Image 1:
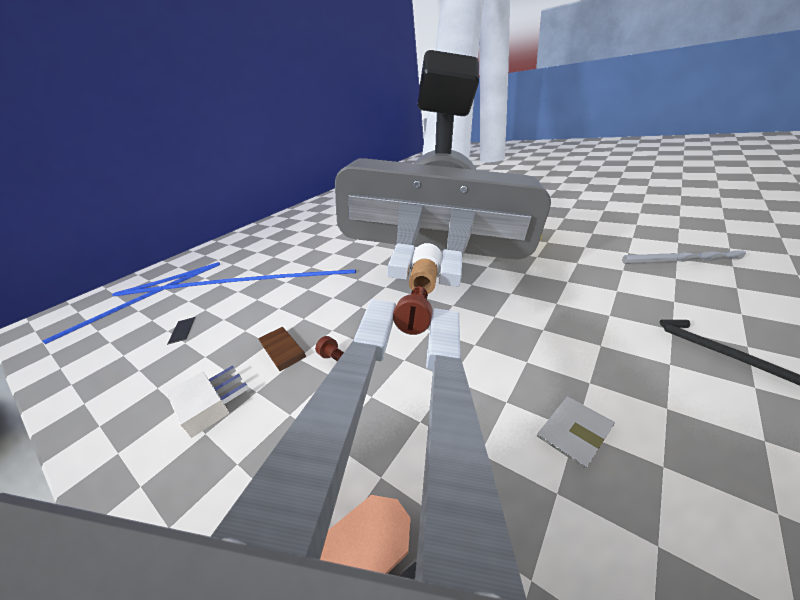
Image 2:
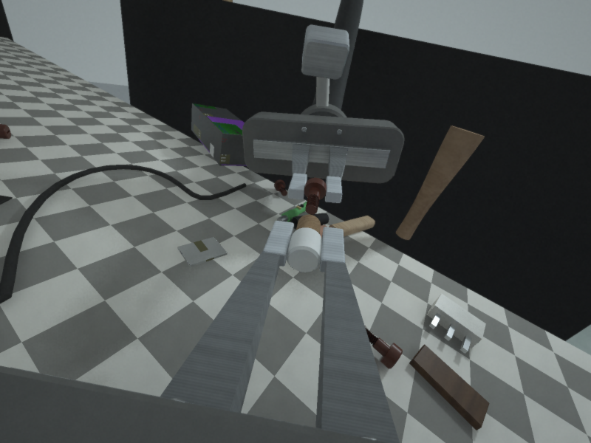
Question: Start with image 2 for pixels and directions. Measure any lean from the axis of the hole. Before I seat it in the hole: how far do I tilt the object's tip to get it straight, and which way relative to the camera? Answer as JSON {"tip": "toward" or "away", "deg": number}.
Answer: {"tip": "toward", "deg": 11.2}
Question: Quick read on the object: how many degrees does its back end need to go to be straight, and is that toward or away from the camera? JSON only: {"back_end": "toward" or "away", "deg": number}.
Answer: {"back_end": "away", "deg": 11.2}
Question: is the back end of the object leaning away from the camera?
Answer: no
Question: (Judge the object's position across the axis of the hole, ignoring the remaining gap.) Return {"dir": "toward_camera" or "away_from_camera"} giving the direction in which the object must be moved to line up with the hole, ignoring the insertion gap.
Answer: {"dir": "away_from_camera"}
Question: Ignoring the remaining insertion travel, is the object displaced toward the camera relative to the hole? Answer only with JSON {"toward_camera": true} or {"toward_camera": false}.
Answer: {"toward_camera": true}
